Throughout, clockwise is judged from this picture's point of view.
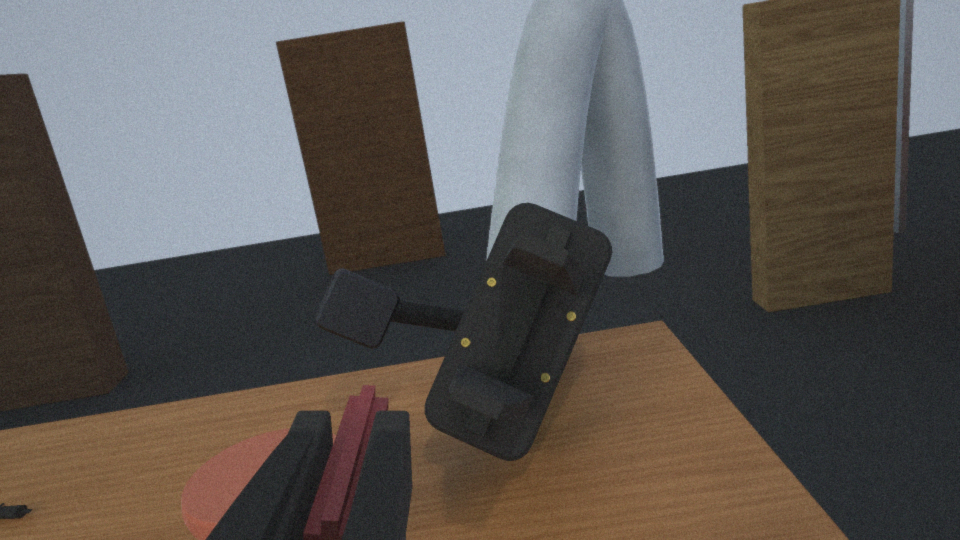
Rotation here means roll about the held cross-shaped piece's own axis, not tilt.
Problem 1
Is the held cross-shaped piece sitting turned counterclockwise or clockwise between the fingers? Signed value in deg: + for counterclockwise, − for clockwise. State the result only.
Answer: -4
